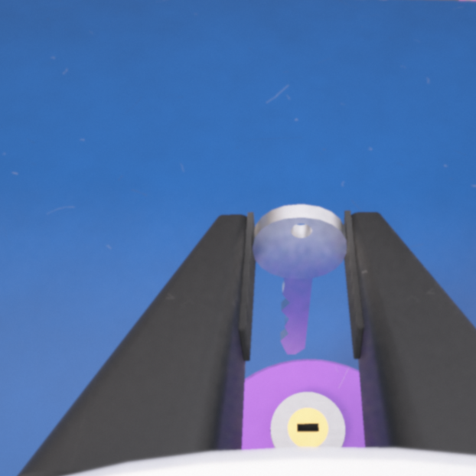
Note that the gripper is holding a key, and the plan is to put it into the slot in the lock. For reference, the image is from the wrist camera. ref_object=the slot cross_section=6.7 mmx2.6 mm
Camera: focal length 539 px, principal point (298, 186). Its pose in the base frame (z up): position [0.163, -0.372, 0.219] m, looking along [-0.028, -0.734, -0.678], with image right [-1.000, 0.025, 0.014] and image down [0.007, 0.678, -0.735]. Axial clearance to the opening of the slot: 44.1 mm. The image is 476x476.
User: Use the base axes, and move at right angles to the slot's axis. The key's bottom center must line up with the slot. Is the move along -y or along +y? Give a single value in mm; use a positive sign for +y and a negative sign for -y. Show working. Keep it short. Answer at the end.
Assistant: Move right ≈ 5.4 mm, along [-1.00, 0.06, 0.00]
Move to the far side ≈ -0.2 mm, along [-0.06, -1.00, 0.00]
y: 5.4 × 0.06 + -0.2 × -1.0 = 0.5 mm
=> 0.5
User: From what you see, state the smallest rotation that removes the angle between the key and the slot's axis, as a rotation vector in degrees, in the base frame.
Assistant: [0, 2, 0]
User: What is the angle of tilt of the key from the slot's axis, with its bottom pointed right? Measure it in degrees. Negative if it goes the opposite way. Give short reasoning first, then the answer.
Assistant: Bottom at (291, 350)
30 mm back along its center line: (297, 275)
If it were straight, that would be at (292, 275)
The difference has a component of 5.1 px right
At about 4.7 px/mm, that's 5.1 / 4.7 = 1.1 mm
Its rear end leans asin(1.1 / 30) = 2° that way, so its bottom points left
=> -2
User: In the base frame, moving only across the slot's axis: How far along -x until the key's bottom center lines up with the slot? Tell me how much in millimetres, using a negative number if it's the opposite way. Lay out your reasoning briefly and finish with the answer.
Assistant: Move right ≈ 5.4 mm, along [-1.00, 0.06, 0.00]
Move to the far side ≈ -0.2 mm, along [-0.06, -1.00, 0.00]
x: 5.4 × -1.0 + -0.2 × -0.06 = -5.4 mm
=> 5.4
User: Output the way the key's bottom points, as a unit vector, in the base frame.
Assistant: [0.04, 0.00, -1.00]
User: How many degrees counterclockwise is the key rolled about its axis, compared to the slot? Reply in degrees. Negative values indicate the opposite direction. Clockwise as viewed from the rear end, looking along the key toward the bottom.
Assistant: -1
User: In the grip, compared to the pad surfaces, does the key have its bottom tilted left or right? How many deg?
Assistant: Left, 4 deg
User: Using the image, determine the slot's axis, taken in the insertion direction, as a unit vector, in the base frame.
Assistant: [0.00, 0.00, -1.00]
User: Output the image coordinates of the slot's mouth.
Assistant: (307, 427)
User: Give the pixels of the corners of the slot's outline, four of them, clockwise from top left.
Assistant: (296, 423), (318, 423), (319, 431), (297, 432)
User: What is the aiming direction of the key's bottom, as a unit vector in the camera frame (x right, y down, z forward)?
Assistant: [-0.05, 0.73, 0.68]
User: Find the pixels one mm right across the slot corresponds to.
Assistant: 3.3
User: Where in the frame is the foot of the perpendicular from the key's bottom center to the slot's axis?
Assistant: (312, 351)
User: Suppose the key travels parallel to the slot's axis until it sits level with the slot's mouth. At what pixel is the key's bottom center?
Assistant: (290, 426)
